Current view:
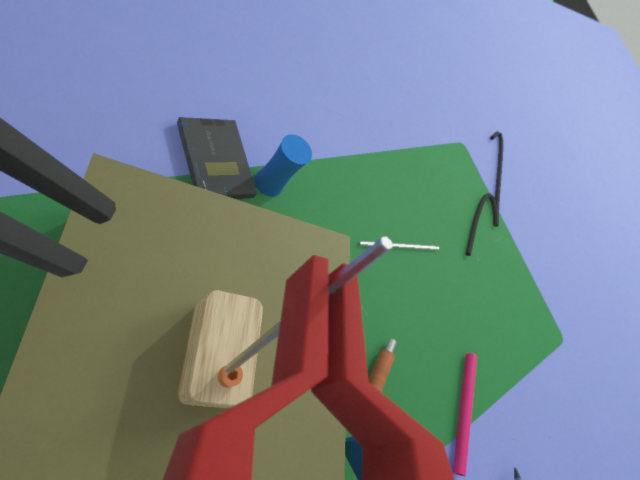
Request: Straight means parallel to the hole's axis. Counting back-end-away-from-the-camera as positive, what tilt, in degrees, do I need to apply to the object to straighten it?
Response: -7.2 degrees

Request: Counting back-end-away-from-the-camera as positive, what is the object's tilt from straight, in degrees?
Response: 7.2 degrees

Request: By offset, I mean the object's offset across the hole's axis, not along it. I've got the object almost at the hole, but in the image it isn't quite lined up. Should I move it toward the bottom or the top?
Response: bottom

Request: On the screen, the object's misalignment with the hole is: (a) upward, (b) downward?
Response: (a) upward

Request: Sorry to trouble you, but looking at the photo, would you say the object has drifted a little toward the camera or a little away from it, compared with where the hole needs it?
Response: toward

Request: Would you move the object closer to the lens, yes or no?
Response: No

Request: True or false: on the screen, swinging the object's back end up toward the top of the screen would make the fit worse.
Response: True

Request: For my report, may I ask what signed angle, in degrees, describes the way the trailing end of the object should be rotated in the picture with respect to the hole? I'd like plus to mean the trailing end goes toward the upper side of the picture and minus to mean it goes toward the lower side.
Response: -9.5°
